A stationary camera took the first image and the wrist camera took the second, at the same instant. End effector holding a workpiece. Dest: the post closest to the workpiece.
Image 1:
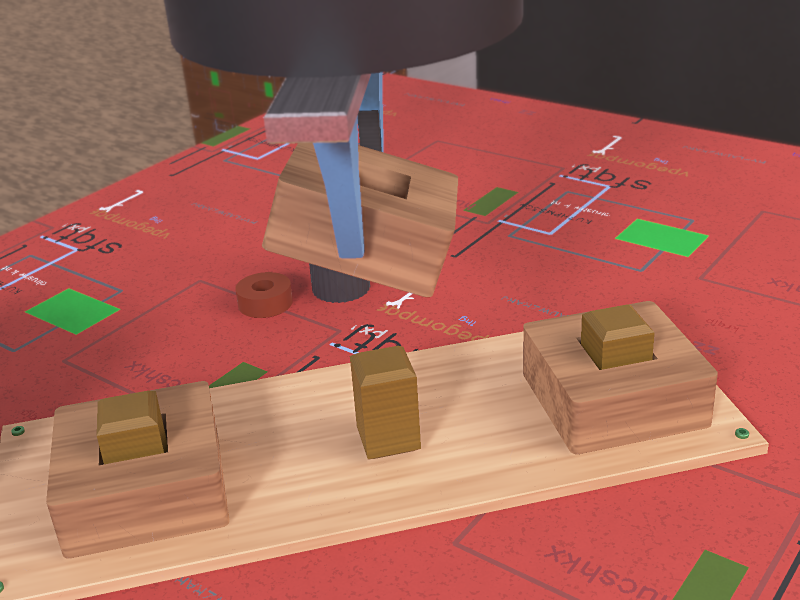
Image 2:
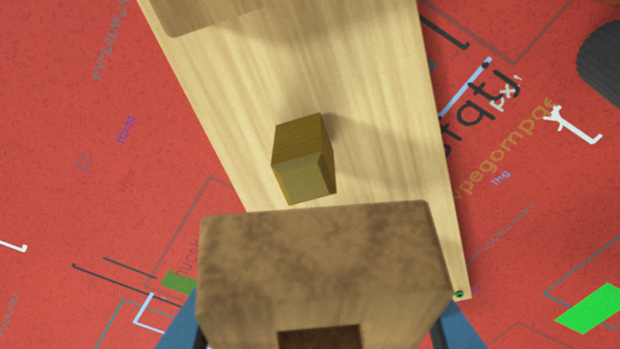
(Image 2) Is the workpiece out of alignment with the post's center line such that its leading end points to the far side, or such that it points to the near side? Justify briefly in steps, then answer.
Leading end at [313, 259]
10 mm back along its center line: [318, 300]
If it were straight, that would be at [314, 292]
The difference has a component of 10.2 px to the far side
At about 3.13 px/mm, that's 10.2 / 3.13 = 3.3 mm
Its rear end leans asin(3.3 / 10) = 19° that way, so its leading end points to the near side
Answer: Near side
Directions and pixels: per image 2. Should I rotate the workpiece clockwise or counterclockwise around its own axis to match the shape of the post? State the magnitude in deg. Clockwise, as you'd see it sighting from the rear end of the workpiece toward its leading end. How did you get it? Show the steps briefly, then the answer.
Across its leading end, its midline runs from [216, 267] to [408, 251]
Matched to the post, that would run from [225, 279] to [409, 237]
So it's rolled about 18° clockwise
Answer: Counterclockwise, 18°
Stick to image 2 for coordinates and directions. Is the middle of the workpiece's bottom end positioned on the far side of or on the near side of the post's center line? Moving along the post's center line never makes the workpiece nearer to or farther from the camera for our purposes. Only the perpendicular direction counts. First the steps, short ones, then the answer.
Image 2: leading end at [313, 259], post at [304, 183]
Image 1: leading end at [356, 241], post at [382, 360]
Let g be the gap along the axis, d the offset away from image 2's camera, and s the offset to the right in image 2
s ≈ 2.7 mm
In image 2 it looks 17.4 mm out along the axis: 0.58 g + 0.82 d - 0.01 s = 17.4
In image 1 it looks 32.6 mm out along the axis: 0.83 g - 0.08 d + 0.55 s = 32.6
Solving: g = 37.0 mm, d = -4.9 mm
Answer: Near side
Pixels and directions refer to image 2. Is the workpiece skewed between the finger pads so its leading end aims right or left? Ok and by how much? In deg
Left, 6°
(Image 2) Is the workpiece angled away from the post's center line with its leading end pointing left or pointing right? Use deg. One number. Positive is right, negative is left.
-6
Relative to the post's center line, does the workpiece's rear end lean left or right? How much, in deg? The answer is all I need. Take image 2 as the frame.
Right, 6°
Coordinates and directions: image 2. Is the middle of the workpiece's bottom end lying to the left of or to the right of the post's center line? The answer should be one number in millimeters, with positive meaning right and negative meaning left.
2.7
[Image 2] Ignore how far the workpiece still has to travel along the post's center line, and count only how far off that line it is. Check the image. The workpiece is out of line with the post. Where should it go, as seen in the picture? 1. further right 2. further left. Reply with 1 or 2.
2
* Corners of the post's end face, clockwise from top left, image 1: [357, 352], [397, 345], [407, 368], [365, 375]
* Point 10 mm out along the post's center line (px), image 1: [379, 330]
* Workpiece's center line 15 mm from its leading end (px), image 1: [371, 191]
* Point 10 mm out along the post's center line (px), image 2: [303, 203]
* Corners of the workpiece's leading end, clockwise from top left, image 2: [198, 214], [430, 198], [393, 289], [228, 303]
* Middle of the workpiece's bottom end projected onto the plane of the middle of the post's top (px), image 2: [313, 170]
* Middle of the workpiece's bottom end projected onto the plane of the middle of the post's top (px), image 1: [366, 355]
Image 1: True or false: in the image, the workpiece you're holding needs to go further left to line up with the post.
False
